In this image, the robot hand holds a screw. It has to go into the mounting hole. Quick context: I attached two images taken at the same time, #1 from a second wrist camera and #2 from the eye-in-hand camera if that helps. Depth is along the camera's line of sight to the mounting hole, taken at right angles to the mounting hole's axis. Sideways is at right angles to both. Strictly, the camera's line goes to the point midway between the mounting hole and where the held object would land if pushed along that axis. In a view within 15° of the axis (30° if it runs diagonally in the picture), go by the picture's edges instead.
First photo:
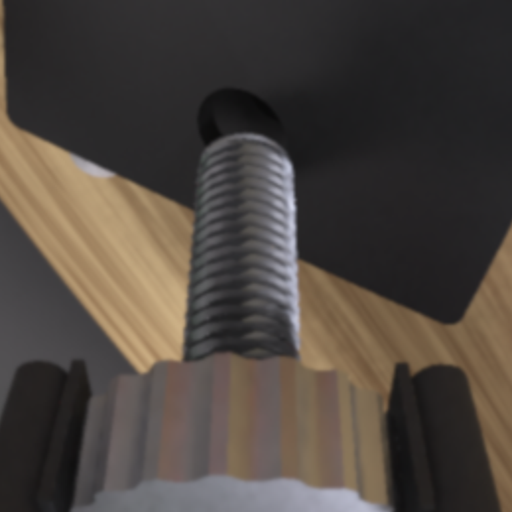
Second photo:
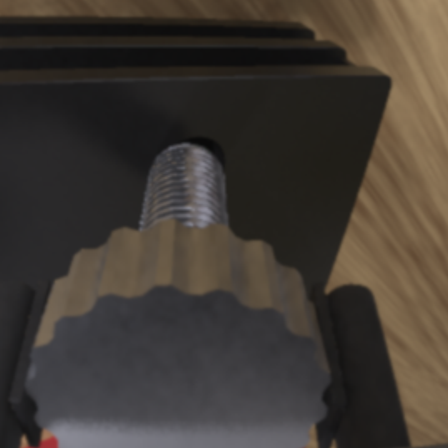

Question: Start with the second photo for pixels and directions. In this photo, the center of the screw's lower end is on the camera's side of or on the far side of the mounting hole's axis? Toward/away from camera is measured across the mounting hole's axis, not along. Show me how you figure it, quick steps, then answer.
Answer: The second photo: leading end at (186, 176), mounting hole at (190, 170)
The first photo: leading end at (245, 166), mounting hole at (240, 132)
Let g be the gap along the axis, d the offset away from the second photo's camera, and s the offset to the right in the second photo
s ≈ -1.9 mm
In the second photo it looks 0.4 mm out along the axis: 0.66 g + 0.76 d + 0.01 s = 0.4
In the first photo it looks 4.5 mm out along the axis: 0.65 g - 0.28 d + 0.71 s = 4.5
Solving: g = 6.7 mm, d = -5.3 mm
Final answer: camera's side
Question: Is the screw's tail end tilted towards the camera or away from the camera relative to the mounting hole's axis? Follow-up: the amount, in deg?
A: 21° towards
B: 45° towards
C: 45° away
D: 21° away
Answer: A
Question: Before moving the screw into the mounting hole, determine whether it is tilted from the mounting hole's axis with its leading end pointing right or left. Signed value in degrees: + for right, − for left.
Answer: 17
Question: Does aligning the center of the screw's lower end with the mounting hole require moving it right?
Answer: yes
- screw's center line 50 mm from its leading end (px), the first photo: (240, 370)
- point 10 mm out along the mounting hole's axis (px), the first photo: (218, 155)
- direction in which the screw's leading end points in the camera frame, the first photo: [0.02, -0.67, 0.74]
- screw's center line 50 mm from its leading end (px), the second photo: (181, 291)
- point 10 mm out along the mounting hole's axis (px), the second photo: (206, 190)
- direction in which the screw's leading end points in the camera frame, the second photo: [0.02, -0.37, 0.93]
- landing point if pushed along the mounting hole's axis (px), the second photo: (176, 163)
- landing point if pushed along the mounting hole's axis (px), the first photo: (258, 151)
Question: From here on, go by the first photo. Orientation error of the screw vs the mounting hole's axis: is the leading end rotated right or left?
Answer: left
